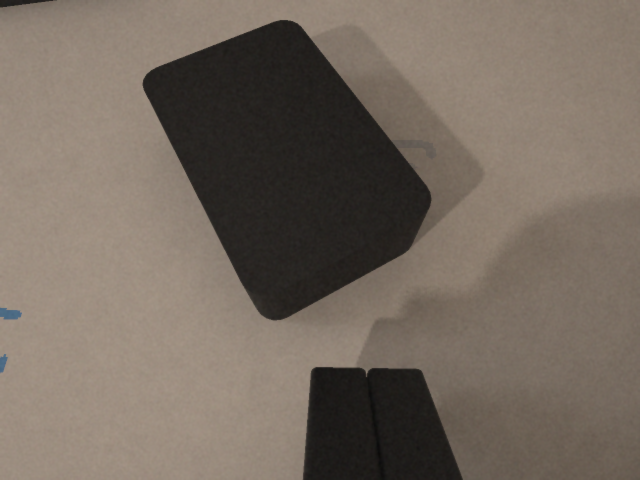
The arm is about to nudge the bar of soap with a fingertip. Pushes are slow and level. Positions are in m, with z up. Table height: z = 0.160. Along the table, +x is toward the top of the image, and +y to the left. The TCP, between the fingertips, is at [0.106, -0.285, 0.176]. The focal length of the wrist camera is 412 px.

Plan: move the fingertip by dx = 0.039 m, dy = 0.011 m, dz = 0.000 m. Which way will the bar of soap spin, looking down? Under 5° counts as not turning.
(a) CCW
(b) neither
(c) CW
b
